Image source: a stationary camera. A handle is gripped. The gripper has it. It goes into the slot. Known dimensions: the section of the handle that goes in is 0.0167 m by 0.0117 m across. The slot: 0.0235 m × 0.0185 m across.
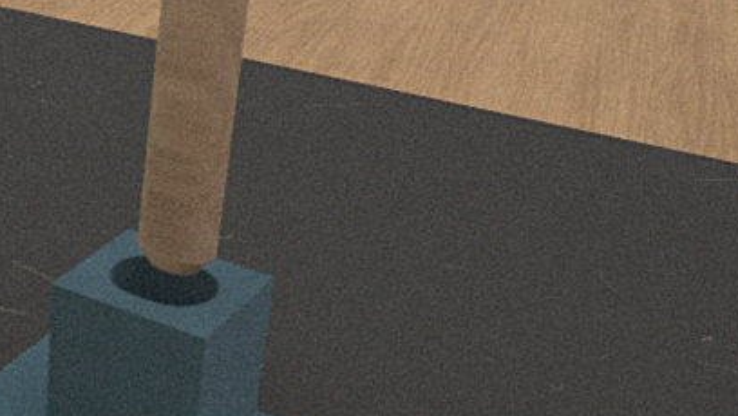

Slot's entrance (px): (164, 280)
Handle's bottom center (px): (174, 265)
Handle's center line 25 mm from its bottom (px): (187, 150)
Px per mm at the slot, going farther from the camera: 2.3
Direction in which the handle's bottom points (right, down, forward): [-0.07, 0.89, 0.45]
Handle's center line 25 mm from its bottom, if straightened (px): (185, 153)
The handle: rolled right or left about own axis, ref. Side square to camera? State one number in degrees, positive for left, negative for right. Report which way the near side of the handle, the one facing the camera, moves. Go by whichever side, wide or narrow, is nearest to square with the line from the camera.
27
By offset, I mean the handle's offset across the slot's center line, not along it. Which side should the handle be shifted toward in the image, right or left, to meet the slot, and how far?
Left, 1.8 mm
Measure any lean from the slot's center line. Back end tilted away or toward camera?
away
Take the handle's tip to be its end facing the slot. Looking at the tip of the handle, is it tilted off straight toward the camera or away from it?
Toward
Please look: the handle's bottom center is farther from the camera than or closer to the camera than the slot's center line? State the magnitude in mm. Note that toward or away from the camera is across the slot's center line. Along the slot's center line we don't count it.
0.9 mm closer
